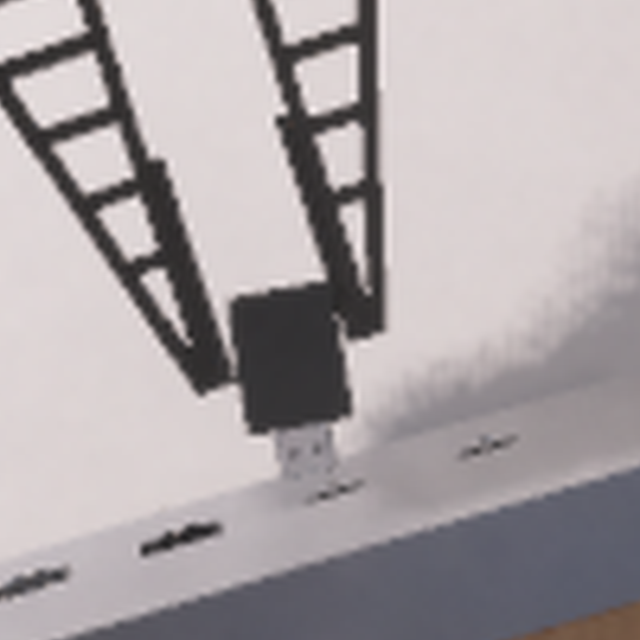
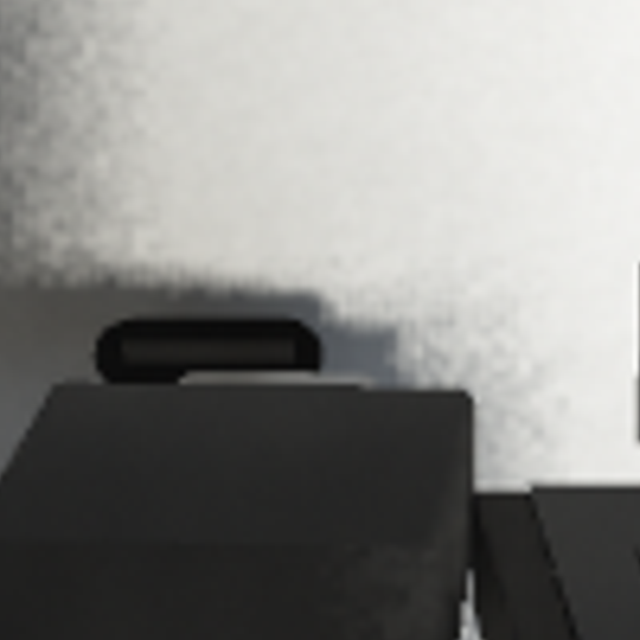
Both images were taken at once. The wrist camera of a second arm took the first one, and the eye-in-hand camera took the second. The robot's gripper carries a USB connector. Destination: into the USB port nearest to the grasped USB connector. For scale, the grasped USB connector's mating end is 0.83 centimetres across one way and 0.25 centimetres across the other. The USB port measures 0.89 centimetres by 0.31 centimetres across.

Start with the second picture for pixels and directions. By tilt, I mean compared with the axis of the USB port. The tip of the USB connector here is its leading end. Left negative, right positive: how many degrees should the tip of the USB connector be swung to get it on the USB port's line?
-6°
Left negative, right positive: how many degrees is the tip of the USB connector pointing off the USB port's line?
6°
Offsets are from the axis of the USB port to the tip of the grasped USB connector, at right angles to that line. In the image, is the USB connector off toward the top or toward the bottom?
Bottom
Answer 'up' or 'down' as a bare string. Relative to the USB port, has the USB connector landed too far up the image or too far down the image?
down
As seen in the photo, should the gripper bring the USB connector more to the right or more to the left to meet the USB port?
It should bring it more to the left.
